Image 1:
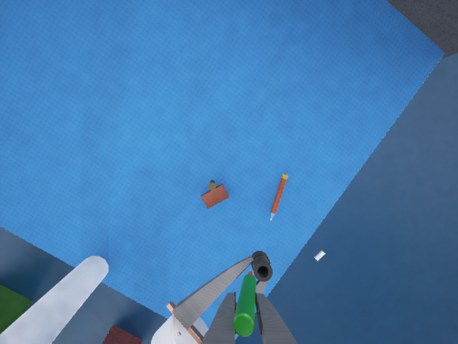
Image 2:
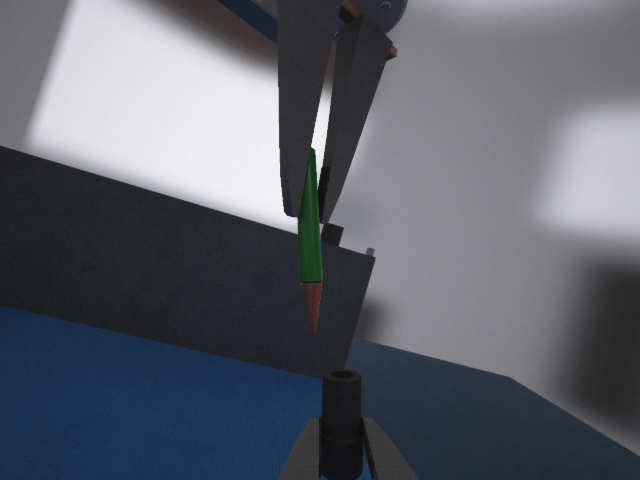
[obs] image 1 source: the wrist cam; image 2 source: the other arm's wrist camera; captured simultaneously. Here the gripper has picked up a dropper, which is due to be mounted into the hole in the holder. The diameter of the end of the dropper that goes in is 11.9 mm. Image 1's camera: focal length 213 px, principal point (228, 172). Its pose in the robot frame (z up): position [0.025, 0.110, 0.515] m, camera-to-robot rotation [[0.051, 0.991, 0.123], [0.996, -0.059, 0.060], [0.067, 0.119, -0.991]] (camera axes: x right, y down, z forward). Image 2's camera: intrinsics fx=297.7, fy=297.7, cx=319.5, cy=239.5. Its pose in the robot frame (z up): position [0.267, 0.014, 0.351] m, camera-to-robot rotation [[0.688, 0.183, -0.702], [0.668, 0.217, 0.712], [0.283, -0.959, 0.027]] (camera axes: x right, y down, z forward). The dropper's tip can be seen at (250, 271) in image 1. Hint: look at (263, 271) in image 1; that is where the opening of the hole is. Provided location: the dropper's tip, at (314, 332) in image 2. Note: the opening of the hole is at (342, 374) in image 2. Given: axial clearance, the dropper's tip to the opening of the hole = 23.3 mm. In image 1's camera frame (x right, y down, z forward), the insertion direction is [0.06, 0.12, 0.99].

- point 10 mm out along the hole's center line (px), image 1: (264, 274)
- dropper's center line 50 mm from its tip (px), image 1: (248, 290)
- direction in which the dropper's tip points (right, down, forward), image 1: [0.14, 0.16, 0.98]
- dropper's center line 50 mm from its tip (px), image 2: (309, 242)
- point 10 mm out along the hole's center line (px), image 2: (342, 356)
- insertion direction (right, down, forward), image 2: [-0.03, 0.99, -0.12]
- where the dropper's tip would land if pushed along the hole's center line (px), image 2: (312, 376)
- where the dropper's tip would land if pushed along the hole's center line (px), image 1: (249, 265)
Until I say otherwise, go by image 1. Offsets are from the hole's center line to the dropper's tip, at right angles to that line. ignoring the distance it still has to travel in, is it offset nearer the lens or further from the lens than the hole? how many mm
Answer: nearer the lens, 10.4 mm
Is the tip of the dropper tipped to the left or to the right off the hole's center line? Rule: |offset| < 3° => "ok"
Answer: right
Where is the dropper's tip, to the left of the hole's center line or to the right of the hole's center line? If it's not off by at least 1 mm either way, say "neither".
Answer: left
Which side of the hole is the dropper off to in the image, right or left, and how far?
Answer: Left, 13.6 mm
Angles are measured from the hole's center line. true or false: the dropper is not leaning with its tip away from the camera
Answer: false
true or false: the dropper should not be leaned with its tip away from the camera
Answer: true
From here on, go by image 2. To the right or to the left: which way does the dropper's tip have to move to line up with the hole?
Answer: right
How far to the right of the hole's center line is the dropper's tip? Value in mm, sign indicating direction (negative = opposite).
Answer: -16.0
